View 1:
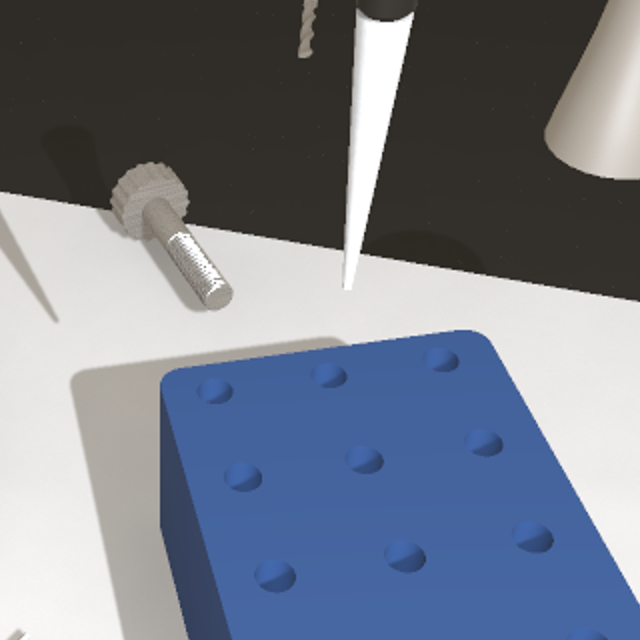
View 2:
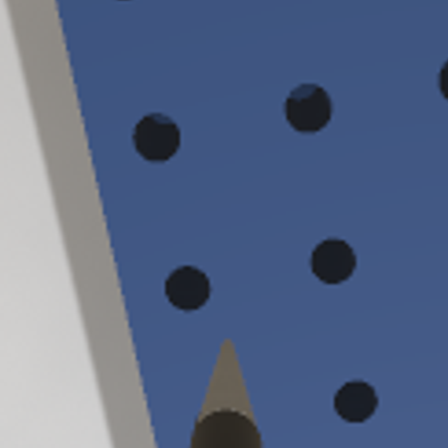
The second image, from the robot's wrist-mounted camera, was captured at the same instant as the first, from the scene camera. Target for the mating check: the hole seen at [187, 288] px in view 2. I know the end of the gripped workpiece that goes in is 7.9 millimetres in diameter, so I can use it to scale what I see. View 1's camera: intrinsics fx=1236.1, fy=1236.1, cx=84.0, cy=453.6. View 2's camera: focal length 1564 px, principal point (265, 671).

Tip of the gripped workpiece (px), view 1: (347, 287)
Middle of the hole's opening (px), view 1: (275, 575)
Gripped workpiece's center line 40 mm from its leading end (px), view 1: (377, 66)
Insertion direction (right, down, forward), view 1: [0.04, 0.68, 0.74]
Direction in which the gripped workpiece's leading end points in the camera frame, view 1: [0.04, 0.70, 0.71]
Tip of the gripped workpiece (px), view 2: (227, 344)
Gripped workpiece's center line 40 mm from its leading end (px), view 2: (226, 422)
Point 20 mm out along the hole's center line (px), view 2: (184, 315)
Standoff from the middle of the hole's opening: 6.90 cm
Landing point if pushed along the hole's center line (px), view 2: (228, 244)
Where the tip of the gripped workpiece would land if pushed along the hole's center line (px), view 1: (308, 544)
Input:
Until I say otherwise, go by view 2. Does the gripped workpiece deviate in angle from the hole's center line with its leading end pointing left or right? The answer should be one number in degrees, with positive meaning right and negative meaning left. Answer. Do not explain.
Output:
0
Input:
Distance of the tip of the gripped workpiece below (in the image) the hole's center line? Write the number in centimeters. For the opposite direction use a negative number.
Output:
-0.81
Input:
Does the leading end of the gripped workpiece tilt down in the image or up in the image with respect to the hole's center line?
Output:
Down
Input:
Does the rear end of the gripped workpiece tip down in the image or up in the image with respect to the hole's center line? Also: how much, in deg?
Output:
Up, 2 degrees
